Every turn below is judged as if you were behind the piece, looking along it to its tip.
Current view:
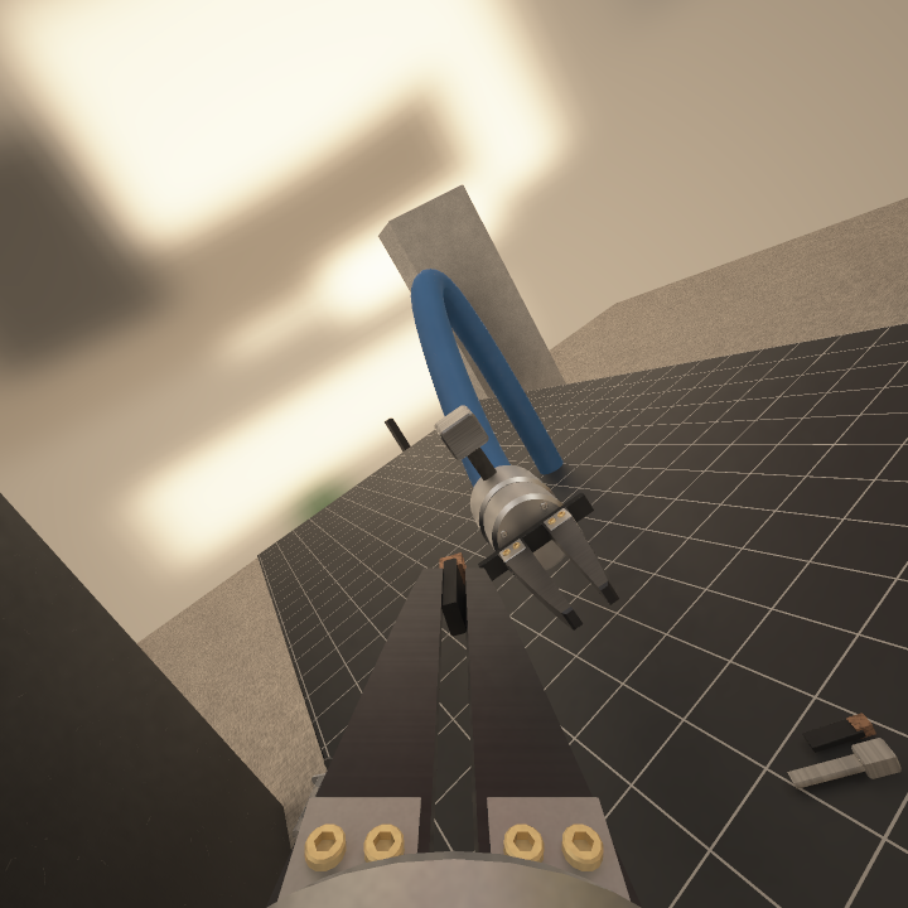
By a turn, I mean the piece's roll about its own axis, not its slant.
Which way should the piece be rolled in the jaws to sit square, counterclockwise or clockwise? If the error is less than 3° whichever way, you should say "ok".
Clockwise

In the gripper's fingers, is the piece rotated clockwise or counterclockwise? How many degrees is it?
Counterclockwise, 17.1°
